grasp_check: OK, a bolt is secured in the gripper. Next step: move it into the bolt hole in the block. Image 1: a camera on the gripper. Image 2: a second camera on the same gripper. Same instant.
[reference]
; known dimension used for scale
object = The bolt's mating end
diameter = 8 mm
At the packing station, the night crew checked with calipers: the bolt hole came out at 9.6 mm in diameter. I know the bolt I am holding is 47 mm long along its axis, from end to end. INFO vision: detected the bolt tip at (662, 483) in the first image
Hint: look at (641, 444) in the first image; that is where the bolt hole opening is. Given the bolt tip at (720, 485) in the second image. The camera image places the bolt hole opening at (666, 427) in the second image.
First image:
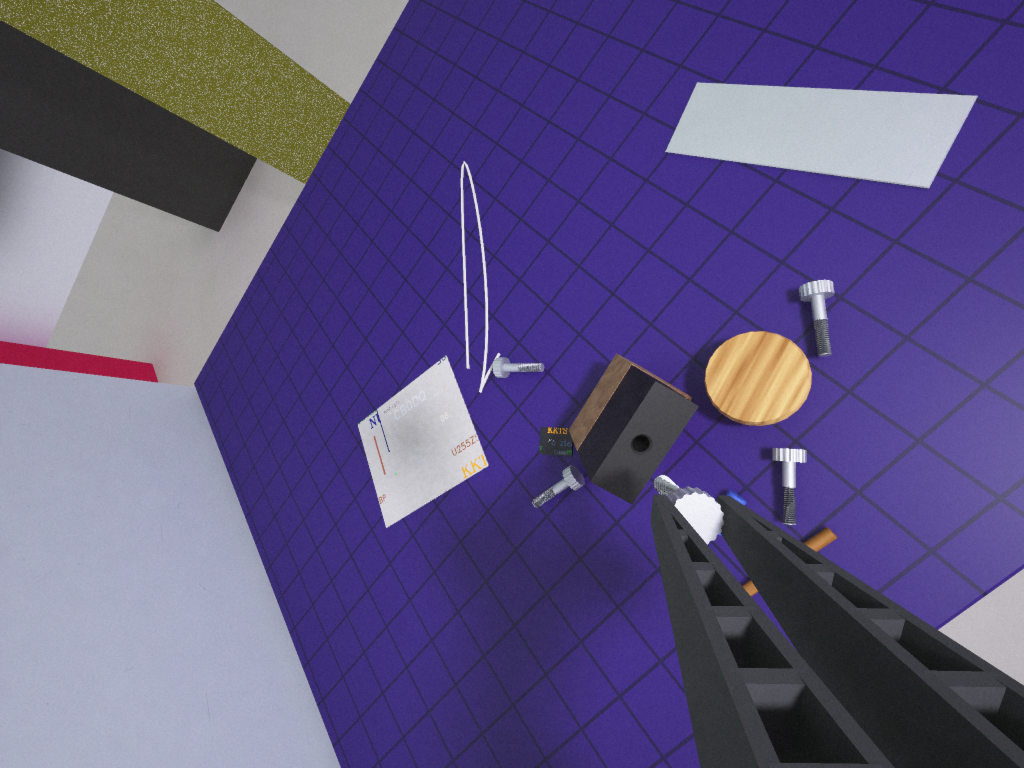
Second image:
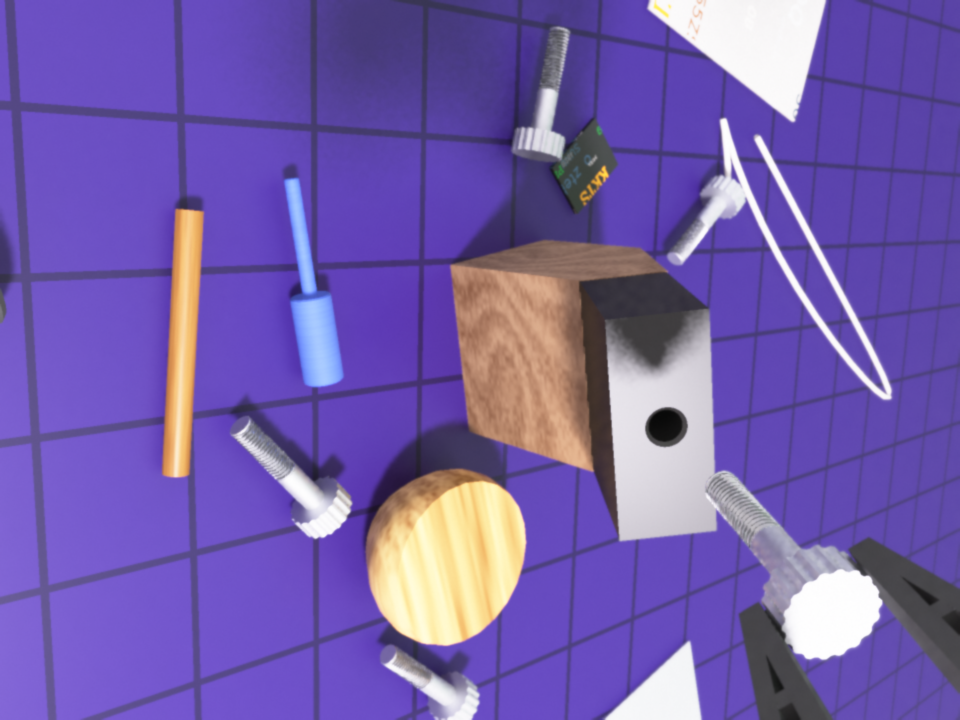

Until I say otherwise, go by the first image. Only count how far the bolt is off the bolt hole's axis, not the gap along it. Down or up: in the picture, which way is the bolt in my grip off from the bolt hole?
down
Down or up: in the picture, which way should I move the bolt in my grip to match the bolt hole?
up
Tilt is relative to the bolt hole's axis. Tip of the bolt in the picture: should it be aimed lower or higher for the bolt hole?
higher
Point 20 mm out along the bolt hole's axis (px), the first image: (652, 458)
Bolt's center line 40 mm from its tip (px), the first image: (689, 512)
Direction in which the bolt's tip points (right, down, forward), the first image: [0.07, -0.06, 1.00]
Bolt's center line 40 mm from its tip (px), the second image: (810, 590)
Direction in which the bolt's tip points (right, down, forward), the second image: [-0.18, -0.36, 0.92]
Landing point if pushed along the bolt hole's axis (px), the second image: (672, 415)
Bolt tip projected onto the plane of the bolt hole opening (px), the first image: (635, 447)
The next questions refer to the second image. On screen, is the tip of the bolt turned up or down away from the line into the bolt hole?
up
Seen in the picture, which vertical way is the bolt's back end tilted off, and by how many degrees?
Down, 5°
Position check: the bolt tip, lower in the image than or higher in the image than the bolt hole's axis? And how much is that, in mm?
Higher, 3.4 mm
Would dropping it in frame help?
Yes
